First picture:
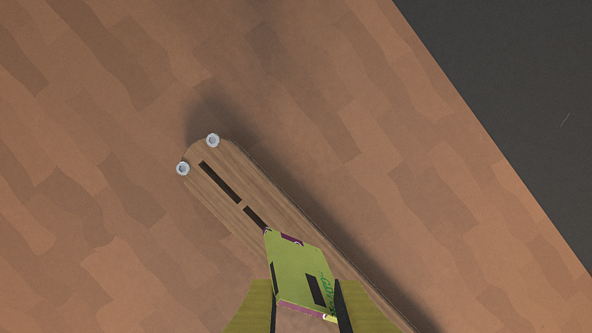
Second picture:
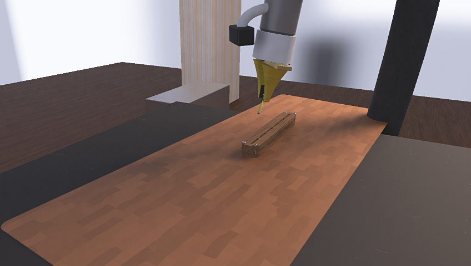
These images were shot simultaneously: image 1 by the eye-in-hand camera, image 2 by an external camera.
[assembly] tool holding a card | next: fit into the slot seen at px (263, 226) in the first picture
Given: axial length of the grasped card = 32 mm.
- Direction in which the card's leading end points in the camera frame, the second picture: [-0.28, 0.95, 0.10]
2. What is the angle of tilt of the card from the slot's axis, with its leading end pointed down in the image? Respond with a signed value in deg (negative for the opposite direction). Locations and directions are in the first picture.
-19.1
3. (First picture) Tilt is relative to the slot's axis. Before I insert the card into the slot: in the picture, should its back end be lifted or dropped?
Lifted
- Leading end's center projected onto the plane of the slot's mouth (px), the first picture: [289, 219]
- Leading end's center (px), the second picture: [258, 114]
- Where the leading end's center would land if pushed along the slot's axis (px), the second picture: [257, 132]
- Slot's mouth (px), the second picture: [262, 135]
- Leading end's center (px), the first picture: [293, 240]
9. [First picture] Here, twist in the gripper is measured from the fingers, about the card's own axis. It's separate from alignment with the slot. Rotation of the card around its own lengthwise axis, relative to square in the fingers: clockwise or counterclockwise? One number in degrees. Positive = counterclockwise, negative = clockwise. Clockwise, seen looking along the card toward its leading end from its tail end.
-30.6
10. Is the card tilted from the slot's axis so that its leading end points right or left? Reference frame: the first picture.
Left
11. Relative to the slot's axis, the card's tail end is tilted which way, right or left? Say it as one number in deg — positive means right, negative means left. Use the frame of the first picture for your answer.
8.5
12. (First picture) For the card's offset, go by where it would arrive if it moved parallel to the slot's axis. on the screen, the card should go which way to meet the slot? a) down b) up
a
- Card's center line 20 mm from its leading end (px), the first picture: [305, 280]
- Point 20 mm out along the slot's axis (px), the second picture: [263, 123]
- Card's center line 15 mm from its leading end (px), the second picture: [261, 104]
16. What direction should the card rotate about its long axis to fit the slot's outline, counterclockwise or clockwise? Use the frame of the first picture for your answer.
Clockwise
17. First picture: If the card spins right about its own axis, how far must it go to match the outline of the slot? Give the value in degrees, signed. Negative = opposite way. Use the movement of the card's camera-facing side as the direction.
16.3
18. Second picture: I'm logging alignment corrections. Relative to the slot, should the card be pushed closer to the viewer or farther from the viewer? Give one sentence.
It should be pushed closer to the viewer.
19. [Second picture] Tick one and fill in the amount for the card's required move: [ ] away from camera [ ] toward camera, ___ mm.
Toward camera, 9.6 mm
